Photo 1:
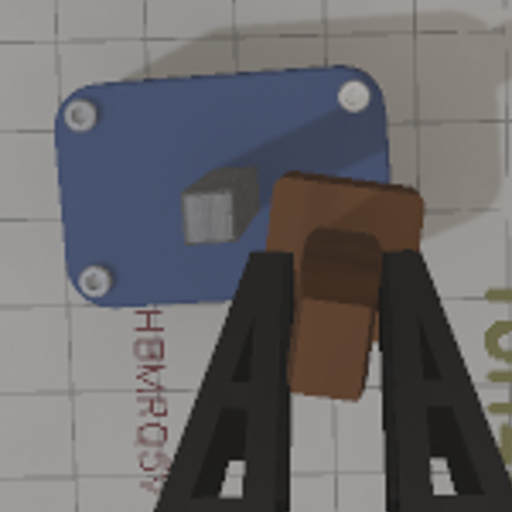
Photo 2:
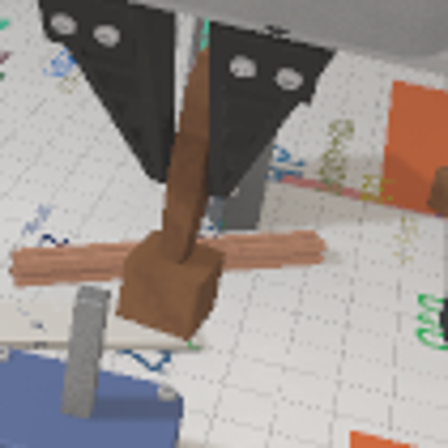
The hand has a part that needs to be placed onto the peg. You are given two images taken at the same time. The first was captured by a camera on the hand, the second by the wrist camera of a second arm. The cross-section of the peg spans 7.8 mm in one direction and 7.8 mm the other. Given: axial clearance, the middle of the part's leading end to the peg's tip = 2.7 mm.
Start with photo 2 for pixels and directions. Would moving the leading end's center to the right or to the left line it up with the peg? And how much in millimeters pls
Left, 18.7 mm
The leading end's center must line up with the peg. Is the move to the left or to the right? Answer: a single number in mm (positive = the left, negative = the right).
18.7
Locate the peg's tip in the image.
(93, 294)
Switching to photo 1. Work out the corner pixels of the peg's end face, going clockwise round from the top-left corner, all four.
(183, 196), (229, 193), (233, 239), (187, 242)
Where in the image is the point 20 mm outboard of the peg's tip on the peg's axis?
(185, 240)
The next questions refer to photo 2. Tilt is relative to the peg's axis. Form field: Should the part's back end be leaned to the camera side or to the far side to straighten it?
The back end should be leaned 2.4° to the camera side.
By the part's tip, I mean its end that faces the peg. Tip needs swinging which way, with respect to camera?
Away from the camera.
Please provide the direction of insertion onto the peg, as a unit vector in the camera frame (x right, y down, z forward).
[-0.12, 0.89, 0.43]
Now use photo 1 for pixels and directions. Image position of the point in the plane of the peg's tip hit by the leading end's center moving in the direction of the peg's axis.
(342, 243)
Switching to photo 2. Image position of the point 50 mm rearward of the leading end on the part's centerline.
(200, 125)
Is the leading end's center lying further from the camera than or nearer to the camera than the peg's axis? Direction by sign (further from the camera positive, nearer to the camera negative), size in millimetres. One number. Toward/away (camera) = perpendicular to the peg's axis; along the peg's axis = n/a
-7.3
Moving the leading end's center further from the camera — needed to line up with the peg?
Yes
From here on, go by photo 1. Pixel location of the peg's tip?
(208, 218)
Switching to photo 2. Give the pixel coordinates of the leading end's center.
(165, 312)
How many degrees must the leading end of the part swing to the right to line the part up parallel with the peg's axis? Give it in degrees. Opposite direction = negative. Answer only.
1.0
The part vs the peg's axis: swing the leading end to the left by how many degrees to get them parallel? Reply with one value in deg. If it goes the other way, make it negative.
-1.0
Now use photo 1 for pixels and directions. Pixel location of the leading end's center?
(342, 246)
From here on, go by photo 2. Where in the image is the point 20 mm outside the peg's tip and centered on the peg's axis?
(102, 225)
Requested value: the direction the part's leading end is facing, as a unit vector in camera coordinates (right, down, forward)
[-0.14, 0.91, 0.39]
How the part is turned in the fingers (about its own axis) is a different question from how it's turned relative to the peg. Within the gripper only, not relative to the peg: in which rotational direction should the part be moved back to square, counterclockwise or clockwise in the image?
Counterclockwise
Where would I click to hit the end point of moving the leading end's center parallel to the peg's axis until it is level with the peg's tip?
(164, 321)
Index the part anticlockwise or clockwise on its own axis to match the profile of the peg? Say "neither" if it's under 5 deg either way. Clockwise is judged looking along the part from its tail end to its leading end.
Anticlockwise
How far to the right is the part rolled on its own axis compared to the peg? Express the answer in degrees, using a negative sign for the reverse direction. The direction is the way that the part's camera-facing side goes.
-11.6
